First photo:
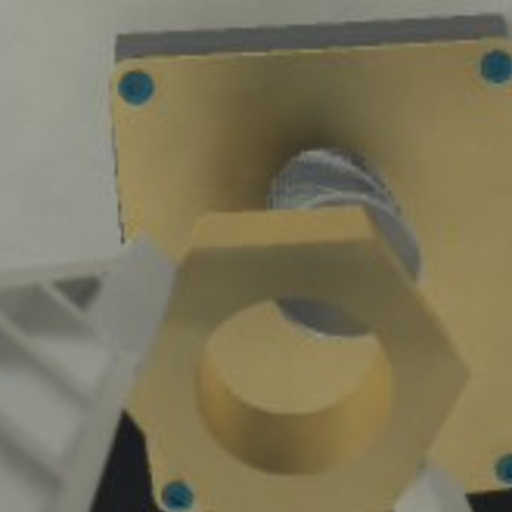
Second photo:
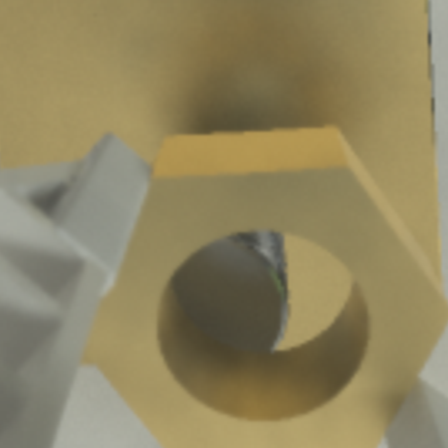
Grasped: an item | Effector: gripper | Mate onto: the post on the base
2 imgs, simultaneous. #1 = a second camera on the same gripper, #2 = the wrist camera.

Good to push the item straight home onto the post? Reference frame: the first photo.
Not yet. Move the item 9.0 mm right and 7.7 mm towards the camera. Then slide it straight on.
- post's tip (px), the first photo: [343, 268]
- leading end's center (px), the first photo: [290, 337]
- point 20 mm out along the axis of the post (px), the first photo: [354, 309]
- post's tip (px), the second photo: [205, 312]
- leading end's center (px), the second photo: [261, 269]
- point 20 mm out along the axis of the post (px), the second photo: [199, 373]
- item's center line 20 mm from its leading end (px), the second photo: [263, 328]
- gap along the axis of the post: 5.9 mm
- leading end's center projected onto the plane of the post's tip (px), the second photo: [261, 254]
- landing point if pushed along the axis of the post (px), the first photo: [290, 324]
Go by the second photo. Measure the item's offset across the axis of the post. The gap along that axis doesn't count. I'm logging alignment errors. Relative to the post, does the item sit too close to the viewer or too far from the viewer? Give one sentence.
It sits too close to the viewer.
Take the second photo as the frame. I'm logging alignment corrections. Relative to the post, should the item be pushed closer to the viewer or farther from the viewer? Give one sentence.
It should be pushed farther from the viewer.
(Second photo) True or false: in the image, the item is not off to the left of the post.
True
